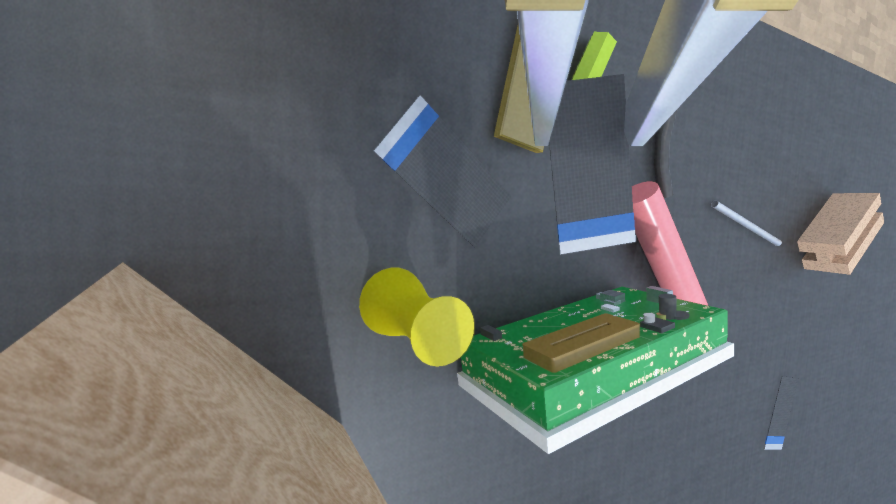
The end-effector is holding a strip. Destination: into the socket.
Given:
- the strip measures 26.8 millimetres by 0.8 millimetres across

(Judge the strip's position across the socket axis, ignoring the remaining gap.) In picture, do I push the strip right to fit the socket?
No
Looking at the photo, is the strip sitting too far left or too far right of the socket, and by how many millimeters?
Too far right, 6.8 mm
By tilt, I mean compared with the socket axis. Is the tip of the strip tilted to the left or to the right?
The tip is tilted to the right.
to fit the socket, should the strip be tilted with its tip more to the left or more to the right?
left
